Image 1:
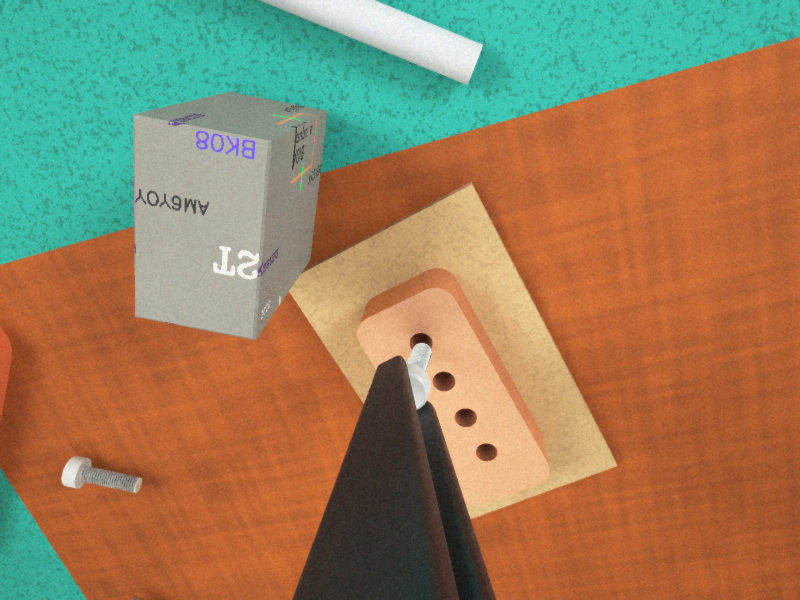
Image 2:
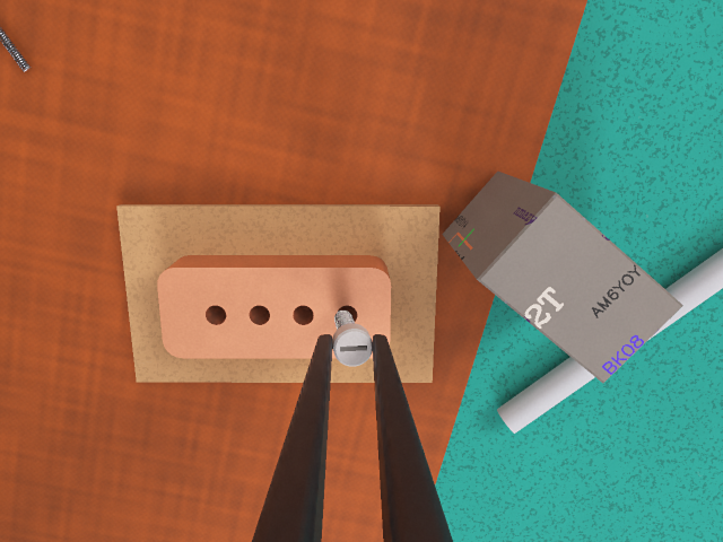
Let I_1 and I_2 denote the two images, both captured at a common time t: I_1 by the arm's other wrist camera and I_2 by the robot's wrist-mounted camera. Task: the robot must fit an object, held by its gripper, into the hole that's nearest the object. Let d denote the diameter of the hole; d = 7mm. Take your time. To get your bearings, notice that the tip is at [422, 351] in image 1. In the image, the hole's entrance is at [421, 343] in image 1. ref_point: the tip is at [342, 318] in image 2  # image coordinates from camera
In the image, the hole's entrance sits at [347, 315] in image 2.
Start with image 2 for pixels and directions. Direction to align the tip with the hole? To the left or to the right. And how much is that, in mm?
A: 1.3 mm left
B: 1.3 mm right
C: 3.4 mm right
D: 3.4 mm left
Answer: B
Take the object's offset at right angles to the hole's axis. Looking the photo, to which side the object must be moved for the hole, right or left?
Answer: Right
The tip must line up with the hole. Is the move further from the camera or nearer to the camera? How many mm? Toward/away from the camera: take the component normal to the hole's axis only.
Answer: 0.0 mm
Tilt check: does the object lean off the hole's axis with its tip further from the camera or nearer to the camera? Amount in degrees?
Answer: Further, 3°
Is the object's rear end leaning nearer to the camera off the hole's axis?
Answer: Yes
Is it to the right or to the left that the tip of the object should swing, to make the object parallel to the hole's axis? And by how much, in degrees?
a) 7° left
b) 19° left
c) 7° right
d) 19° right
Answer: c
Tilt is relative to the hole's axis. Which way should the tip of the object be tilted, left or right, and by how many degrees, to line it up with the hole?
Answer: Right, 7 degrees
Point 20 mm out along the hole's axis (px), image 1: [416, 377]
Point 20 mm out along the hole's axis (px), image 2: [346, 338]
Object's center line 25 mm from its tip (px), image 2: [352, 345]
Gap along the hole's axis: 3.1 mm
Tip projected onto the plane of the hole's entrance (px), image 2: [343, 315]
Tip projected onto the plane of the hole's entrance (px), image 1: [422, 347]
